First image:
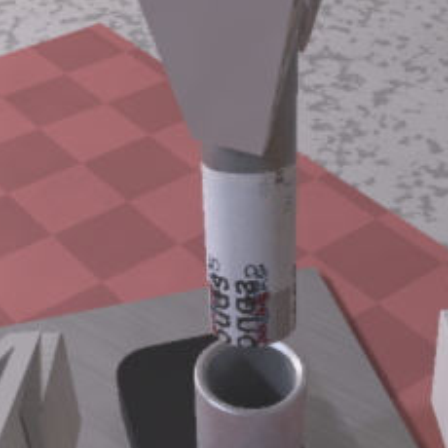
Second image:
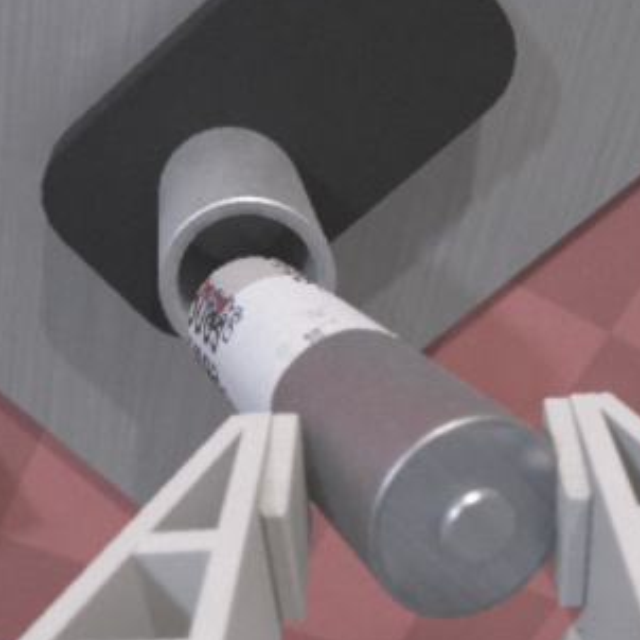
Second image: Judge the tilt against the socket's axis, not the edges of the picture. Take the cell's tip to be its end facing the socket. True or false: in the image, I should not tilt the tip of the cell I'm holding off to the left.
True
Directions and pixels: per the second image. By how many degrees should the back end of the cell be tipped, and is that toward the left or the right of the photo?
12.8°, toward the left.
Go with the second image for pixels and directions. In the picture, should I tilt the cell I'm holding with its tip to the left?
No
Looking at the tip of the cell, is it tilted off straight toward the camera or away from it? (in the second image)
Away
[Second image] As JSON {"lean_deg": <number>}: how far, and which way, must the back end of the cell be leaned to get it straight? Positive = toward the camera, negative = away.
{"lean_deg": -5.7}
